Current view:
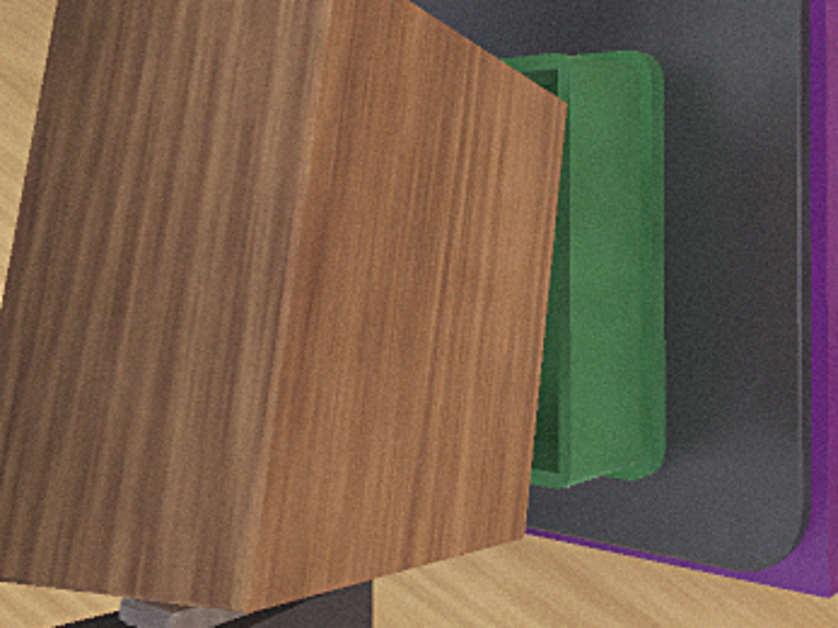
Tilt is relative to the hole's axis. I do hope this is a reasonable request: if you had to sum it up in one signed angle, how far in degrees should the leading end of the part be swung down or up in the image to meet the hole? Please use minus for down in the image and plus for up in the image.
+8°

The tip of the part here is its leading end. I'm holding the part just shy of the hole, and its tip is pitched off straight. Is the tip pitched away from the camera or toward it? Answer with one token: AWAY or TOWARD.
AWAY

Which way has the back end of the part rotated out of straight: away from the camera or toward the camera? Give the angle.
Toward the camera, 20°

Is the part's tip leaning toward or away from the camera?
It's leaning away from the camera.

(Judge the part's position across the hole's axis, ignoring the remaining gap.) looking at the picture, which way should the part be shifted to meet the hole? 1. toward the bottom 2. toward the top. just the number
2

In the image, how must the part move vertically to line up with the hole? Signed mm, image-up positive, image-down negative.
+5 mm

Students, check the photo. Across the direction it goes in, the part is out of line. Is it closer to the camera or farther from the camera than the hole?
Closer
